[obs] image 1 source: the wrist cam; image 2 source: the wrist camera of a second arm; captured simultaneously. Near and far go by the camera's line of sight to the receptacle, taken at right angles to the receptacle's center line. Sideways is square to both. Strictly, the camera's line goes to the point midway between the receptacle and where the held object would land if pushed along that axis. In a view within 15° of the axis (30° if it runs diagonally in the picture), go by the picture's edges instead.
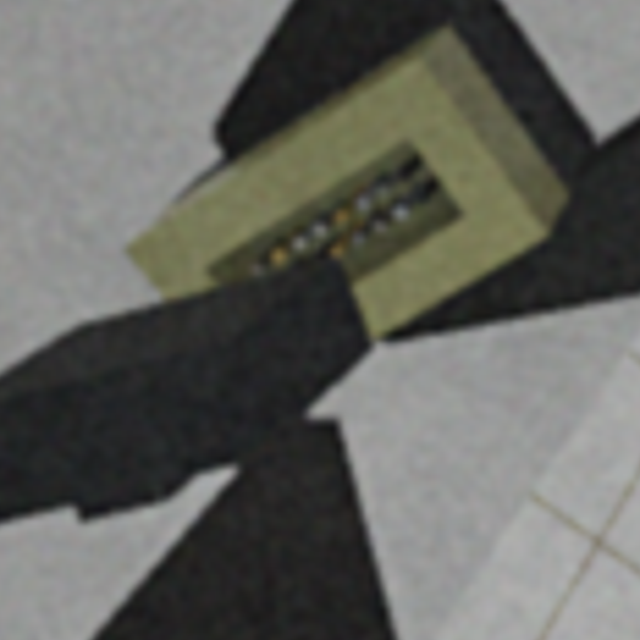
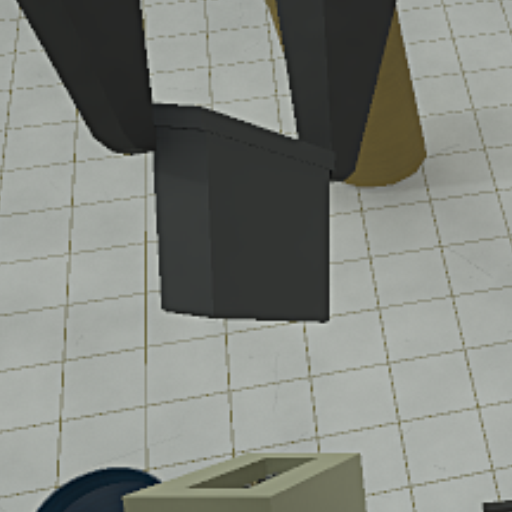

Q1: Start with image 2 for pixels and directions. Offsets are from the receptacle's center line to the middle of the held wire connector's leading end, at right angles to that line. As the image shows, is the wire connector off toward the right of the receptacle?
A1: Yes

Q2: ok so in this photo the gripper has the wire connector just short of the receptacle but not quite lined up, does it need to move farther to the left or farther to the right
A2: farther to the left

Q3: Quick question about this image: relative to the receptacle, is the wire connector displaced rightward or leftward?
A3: It's displaced rightward.

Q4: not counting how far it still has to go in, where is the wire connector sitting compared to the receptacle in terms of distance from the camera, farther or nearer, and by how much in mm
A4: farther, 1 mm

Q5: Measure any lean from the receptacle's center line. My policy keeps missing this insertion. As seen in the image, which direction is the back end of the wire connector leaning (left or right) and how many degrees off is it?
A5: Right, 6.1 degrees

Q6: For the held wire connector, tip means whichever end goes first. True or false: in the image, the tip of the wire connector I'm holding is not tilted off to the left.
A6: False

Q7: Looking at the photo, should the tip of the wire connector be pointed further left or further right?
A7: It should be pointed further right.
